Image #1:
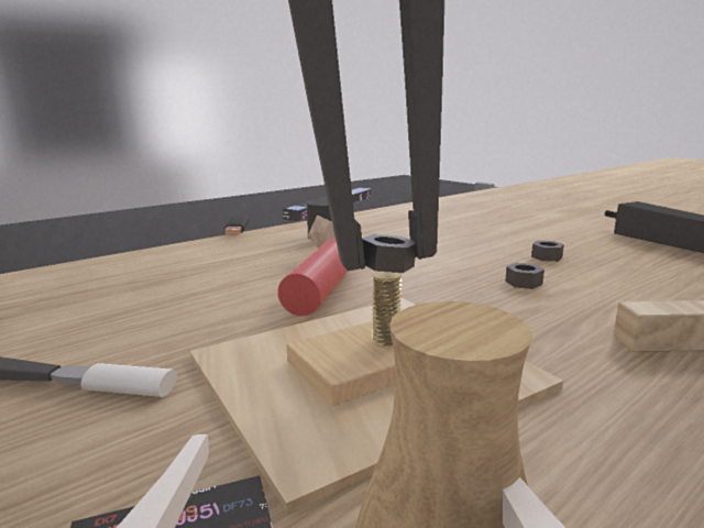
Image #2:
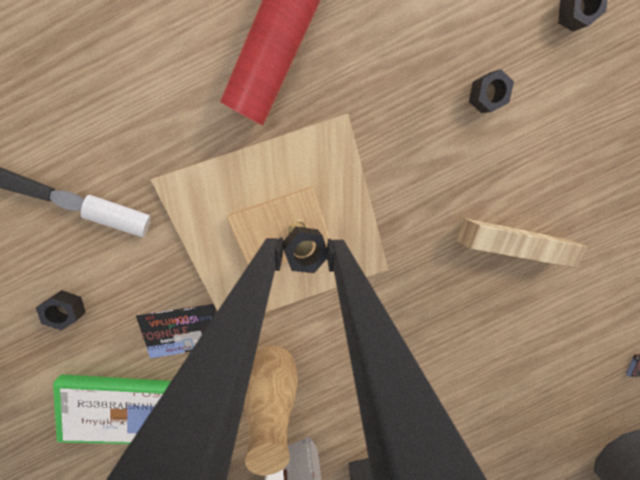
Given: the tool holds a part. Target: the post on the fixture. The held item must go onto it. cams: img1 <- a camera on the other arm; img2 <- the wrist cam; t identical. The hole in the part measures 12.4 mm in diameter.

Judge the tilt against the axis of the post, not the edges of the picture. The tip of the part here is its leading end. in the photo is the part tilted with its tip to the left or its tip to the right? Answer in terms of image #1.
left
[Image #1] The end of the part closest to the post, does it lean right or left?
It leans left.
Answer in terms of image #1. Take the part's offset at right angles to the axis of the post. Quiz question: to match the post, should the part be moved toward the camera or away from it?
Toward it
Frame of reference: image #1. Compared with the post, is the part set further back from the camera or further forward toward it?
Further back
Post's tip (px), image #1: (386, 274)
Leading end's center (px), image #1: (386, 265)
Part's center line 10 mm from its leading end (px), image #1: (389, 240)
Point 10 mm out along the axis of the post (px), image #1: (387, 250)
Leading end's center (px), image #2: (303, 246)
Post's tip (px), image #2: (301, 246)
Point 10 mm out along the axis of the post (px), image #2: (303, 253)
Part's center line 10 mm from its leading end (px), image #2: (307, 253)
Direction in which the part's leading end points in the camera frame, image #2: [-0.23, -0.32, 0.92]
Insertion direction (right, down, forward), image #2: [-0.13, -0.32, 0.94]
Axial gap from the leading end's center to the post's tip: 3 mm
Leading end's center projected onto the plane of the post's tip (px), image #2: (302, 243)
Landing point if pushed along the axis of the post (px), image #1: (386, 273)
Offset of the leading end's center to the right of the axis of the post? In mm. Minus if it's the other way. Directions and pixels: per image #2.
1
